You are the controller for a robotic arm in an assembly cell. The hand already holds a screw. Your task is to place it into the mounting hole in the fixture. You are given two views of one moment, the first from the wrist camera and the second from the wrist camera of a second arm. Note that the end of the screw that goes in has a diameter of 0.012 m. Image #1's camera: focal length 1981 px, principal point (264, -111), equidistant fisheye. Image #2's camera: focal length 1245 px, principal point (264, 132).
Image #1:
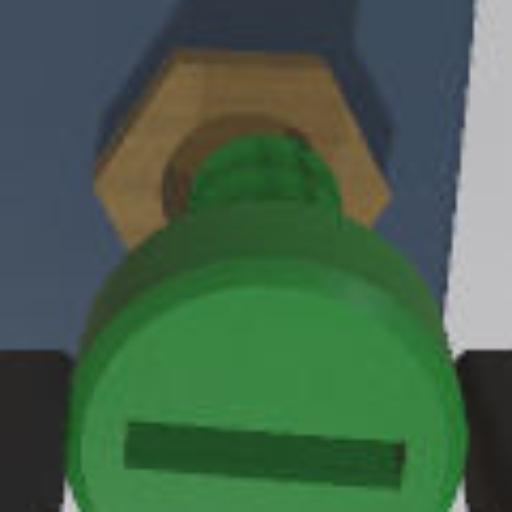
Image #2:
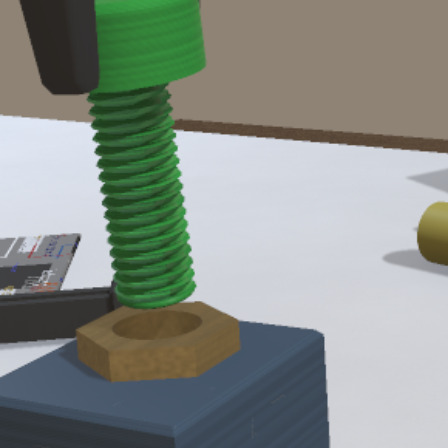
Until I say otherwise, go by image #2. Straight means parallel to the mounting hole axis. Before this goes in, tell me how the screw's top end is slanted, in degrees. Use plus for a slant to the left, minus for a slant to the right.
+3°

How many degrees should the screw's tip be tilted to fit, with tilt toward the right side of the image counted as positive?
-3°

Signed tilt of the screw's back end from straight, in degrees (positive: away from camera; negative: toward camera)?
-5°

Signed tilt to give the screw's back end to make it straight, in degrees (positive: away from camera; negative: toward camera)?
+5°

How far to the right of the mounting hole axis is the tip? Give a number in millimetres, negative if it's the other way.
0.3

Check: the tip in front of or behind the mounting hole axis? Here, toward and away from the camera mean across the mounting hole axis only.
behind

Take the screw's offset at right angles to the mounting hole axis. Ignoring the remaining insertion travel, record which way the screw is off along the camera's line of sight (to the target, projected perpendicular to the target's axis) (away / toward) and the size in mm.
Away, 1.2 mm
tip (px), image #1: (264, 203)
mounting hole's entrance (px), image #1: (243, 192)
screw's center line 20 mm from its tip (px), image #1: (264, 296)
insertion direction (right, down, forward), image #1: [-0.11, -0.16, 0.98]
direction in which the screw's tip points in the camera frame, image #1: [0.00, -0.16, 0.99]
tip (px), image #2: (156, 294)
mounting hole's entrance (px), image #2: (157, 324)
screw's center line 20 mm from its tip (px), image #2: (138, 164)
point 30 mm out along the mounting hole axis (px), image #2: (141, 122)
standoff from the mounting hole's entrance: 4.2 mm
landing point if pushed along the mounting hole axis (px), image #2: (158, 321)
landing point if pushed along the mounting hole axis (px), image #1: (258, 186)
